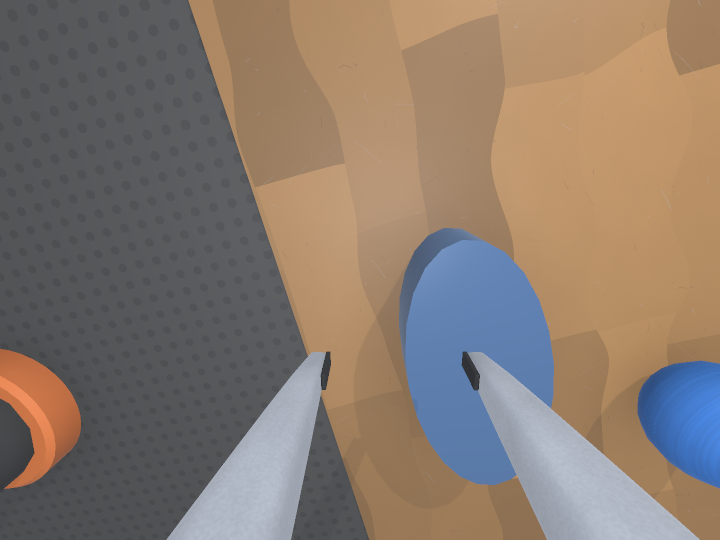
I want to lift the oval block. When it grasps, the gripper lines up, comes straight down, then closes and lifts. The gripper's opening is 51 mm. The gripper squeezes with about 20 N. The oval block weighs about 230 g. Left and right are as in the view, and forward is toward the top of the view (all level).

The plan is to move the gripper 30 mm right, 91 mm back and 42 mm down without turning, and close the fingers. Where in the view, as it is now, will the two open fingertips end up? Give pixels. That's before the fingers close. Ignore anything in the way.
(394, 457) and (481, 458)

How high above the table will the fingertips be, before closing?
18 mm

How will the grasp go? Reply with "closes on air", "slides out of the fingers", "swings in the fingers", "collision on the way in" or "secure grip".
collision on the way in

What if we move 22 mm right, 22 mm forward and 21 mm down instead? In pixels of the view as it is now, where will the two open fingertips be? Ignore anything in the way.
(386, 287) and (504, 287)

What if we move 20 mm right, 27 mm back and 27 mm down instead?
(378, 378) and (483, 378)

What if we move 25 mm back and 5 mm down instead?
(333, 403) and (453, 404)

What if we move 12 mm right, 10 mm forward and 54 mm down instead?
(363, 288) and (458, 287)

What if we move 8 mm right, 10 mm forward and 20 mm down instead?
(353, 314) and (470, 314)

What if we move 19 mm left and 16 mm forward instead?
(278, 319) and (413, 318)

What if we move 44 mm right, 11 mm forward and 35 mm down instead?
(428, 300) and (534, 300)
